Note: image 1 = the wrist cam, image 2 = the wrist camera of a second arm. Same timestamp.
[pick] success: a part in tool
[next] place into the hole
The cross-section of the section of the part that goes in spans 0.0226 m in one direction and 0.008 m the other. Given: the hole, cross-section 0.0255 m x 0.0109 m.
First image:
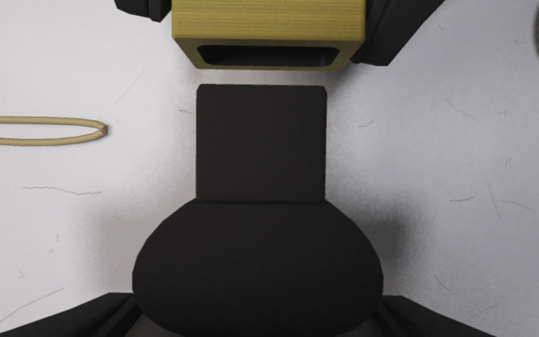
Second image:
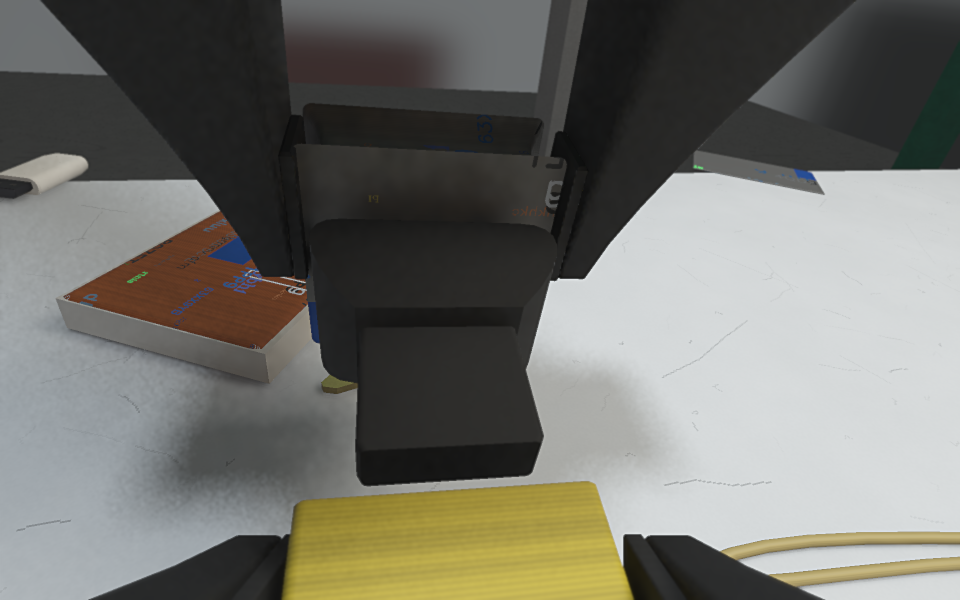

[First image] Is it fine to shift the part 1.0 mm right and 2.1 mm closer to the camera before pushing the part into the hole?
Not yet. That move goes the wrong way. Shift the part 1.0 mm right and 2.1 mm farther from the camera. Then slide it straight in.
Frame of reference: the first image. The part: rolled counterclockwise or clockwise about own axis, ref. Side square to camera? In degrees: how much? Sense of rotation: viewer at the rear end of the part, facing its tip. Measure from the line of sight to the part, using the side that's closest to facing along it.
1.1 deg counterclockwise
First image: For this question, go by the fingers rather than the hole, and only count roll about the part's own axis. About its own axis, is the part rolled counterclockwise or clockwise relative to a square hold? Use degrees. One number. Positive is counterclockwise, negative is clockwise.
0.0
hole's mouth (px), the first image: (268, 57)
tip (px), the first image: (262, 89)
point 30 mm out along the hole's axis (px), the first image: (266, 215)
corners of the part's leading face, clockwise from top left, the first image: (198, 83), (325, 85), (317, 95), (207, 93)
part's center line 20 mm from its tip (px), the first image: (260, 199)
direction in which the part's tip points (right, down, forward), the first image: [0.01, -1.00, -0.04]
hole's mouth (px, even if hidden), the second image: (446, 526)
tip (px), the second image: (451, 464)
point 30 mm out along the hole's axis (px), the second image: (428, 338)
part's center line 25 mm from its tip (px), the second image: (435, 322)
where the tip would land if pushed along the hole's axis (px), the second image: (457, 517)
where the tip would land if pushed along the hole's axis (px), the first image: (262, 52)
